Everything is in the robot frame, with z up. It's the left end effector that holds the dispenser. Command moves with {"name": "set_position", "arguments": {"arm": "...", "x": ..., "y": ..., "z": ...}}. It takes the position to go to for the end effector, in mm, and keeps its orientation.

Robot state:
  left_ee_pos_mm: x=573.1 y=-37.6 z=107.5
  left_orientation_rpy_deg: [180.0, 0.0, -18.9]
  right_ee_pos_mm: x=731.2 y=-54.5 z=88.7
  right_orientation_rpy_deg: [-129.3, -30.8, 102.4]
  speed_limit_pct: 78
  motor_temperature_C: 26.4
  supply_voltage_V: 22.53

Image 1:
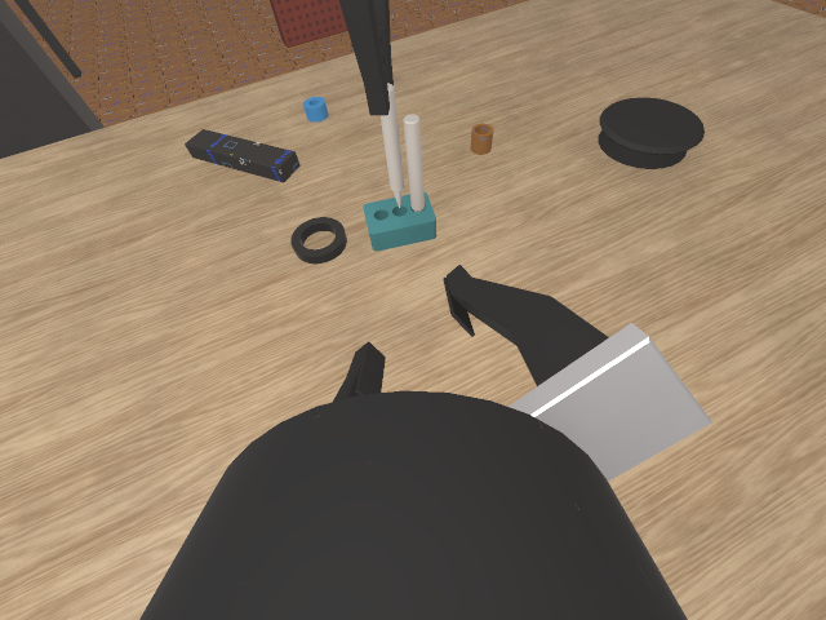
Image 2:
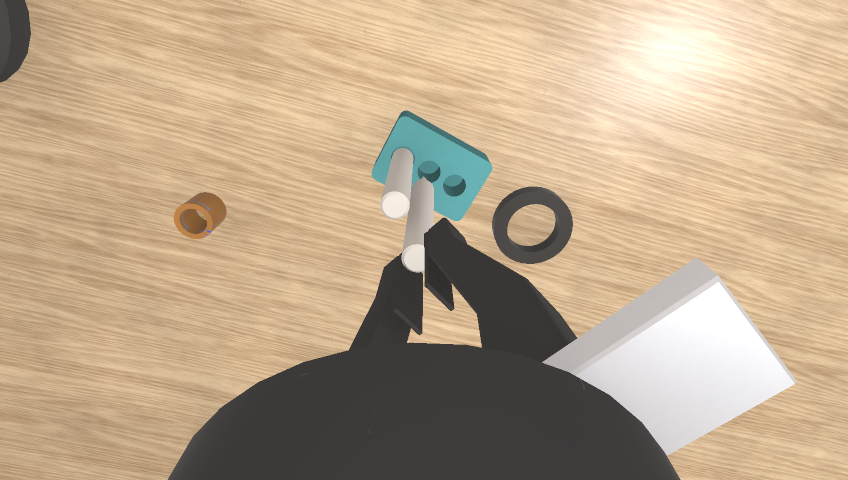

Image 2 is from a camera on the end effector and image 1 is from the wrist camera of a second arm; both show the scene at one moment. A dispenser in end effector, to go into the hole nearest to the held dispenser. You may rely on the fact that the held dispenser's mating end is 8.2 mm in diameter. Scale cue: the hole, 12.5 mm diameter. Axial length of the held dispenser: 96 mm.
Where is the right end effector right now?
x=731.2 y=-54.5 z=88.7
